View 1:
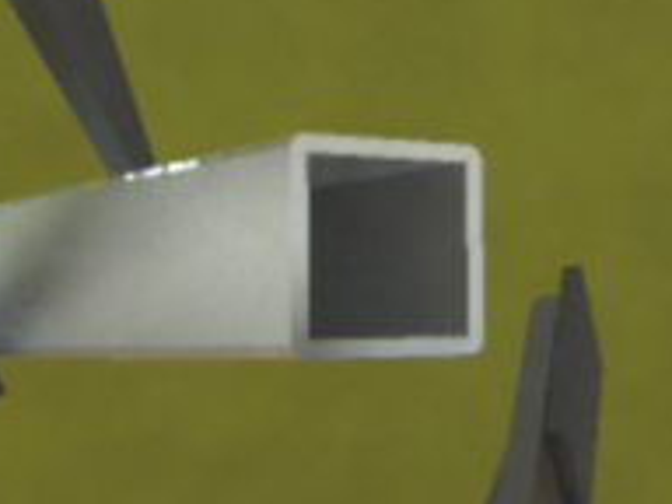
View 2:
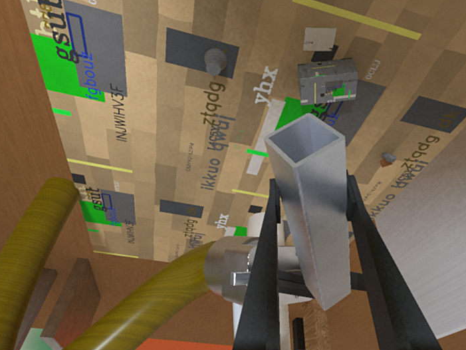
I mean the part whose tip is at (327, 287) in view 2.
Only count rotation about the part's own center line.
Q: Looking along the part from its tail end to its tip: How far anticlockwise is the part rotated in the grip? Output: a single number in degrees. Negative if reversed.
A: 30
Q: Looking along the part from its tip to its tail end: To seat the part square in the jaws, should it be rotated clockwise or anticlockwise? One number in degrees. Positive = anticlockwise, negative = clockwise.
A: 30
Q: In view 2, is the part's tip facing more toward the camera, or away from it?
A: away
